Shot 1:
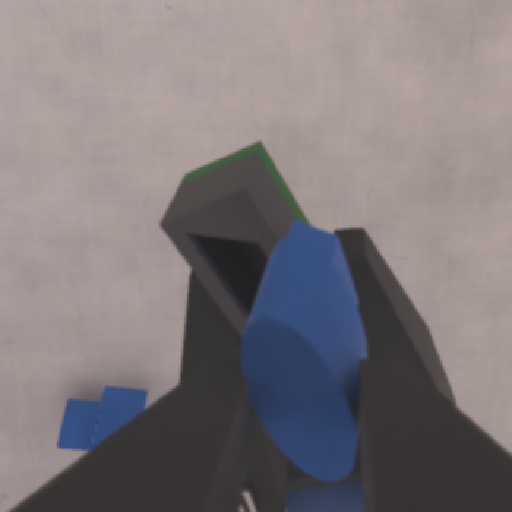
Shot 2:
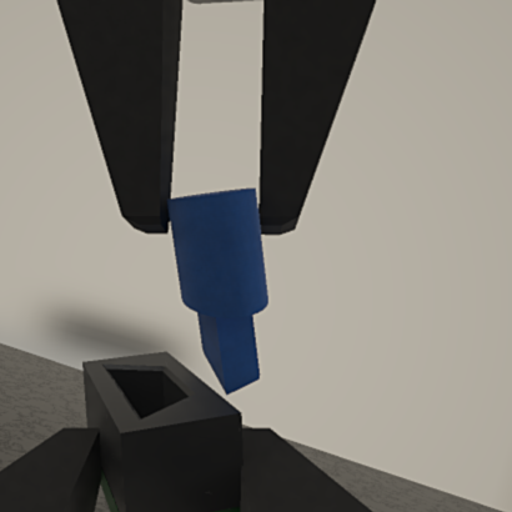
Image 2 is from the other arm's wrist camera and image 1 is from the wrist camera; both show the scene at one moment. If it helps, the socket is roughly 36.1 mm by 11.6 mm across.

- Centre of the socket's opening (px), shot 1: (256, 288)
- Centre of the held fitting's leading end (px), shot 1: (330, 269)
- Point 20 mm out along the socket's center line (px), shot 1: (242, 350)
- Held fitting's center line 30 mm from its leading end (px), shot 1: (308, 373)
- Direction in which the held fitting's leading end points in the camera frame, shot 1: [0.12, -0.55, 0.83]
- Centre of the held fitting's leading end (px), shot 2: (231, 369)
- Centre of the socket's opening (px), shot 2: (148, 383)
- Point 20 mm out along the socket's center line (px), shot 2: (143, 288)
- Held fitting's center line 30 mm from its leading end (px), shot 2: (213, 231)
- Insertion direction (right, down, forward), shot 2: [0.04, 0.99, 0.16]
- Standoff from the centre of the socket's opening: 0.9 mm
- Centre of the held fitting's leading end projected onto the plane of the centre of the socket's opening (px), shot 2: (231, 373)
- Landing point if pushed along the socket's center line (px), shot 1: (331, 266)

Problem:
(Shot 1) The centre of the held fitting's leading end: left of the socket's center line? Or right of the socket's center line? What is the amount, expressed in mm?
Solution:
Right, 15.7 mm

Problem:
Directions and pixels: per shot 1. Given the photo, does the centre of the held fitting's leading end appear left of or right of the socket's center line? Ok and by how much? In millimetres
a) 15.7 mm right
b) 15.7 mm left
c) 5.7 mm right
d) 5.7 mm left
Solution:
a

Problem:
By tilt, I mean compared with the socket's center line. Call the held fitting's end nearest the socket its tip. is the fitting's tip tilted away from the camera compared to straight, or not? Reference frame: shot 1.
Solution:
no

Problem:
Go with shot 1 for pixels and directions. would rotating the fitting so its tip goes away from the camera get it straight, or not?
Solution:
yes

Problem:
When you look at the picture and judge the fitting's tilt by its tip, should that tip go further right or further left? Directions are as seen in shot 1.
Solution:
The tip should go further left.

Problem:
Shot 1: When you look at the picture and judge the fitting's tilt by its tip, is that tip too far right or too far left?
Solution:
The tip is too far right.

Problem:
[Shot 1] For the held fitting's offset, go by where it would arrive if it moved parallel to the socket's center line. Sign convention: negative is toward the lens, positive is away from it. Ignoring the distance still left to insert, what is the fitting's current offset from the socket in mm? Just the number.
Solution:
-9.1

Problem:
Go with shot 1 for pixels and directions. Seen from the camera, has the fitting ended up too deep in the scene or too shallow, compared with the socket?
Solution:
Too shallow

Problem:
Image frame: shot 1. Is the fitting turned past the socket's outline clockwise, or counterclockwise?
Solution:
clockwise

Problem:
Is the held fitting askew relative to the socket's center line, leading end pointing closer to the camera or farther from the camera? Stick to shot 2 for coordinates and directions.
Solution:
Farther

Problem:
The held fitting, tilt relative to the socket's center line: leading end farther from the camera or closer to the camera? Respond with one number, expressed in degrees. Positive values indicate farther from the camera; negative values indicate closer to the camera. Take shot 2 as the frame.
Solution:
+2
